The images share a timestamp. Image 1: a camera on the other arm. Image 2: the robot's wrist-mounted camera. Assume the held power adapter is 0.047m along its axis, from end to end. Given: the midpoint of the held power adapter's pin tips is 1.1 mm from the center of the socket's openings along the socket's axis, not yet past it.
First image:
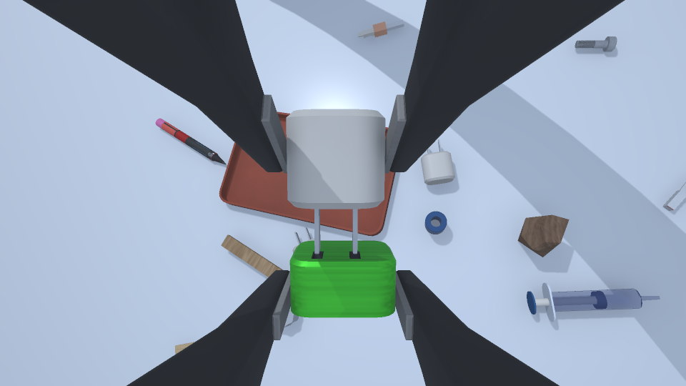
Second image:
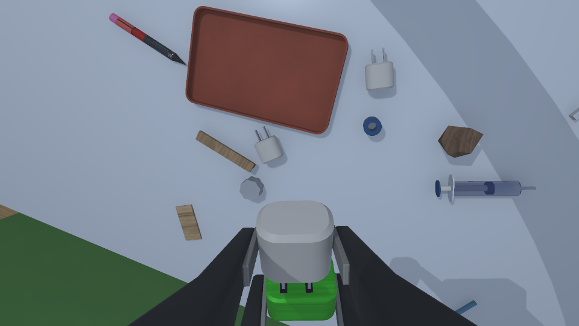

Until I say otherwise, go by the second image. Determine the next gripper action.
It's lined up and straight, so slide it straight in.
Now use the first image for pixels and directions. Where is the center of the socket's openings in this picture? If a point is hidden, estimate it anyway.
(336, 254)
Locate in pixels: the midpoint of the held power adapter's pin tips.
(336, 251)
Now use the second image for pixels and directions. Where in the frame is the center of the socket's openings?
(296, 284)
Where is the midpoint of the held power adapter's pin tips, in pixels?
(296, 283)
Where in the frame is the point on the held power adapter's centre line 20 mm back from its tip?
(295, 258)
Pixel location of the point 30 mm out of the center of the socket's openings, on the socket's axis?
(295, 245)
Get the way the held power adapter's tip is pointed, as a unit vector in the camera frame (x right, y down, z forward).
[0.03, 0.82, 0.57]
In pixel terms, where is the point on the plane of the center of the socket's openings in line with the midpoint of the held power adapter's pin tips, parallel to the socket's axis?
(296, 284)
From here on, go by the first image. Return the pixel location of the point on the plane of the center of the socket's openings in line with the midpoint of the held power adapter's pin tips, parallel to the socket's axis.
(336, 254)
